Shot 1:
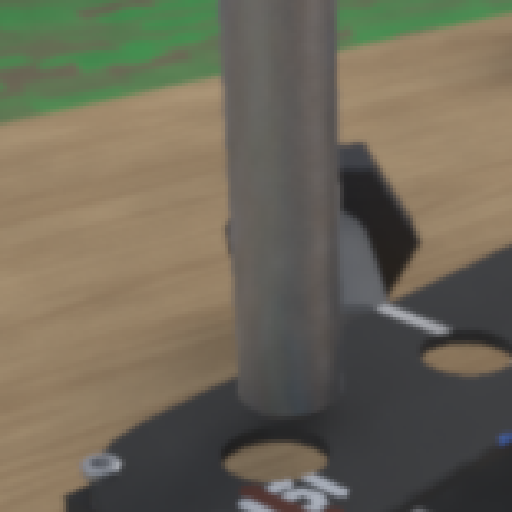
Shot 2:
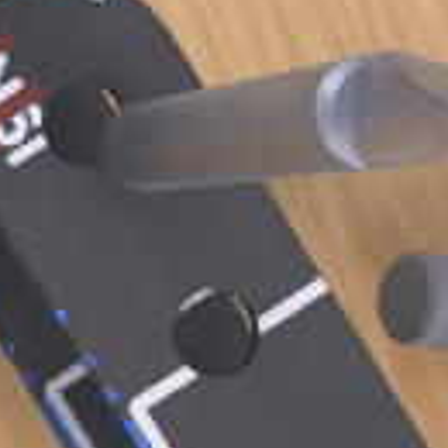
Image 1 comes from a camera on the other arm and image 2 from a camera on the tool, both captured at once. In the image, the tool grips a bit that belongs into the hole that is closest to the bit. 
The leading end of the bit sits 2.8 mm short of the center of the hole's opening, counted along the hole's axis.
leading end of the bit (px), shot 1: (291, 399)
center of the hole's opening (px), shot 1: (275, 453)
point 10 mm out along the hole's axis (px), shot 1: (272, 368)
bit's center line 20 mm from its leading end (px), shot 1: (284, 224)
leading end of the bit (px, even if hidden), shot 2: (141, 147)
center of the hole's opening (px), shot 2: (85, 123)
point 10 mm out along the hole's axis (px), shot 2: (120, 116)
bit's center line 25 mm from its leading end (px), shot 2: (246, 131)
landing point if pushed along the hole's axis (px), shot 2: (131, 148)
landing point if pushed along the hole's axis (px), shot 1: (291, 422)
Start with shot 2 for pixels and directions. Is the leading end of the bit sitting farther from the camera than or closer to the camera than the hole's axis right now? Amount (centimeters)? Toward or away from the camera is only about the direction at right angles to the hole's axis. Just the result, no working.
0.53 cm farther
